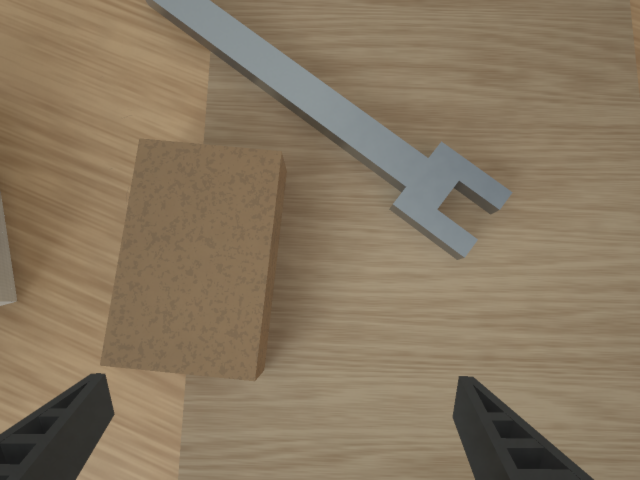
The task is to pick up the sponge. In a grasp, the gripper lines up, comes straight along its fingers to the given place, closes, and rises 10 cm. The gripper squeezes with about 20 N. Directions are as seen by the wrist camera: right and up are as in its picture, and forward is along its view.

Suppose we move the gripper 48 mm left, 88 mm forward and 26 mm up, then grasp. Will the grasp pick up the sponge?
Yes

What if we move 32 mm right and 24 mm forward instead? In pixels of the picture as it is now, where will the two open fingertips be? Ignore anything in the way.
[250, 365] and [532, 367]

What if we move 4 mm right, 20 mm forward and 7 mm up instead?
[155, 346] and [445, 348]

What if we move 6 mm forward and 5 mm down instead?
[121, 402] and [448, 405]

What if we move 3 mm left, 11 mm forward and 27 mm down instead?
[121, 474] and [433, 477]

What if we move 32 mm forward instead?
[159, 358] and [423, 360]
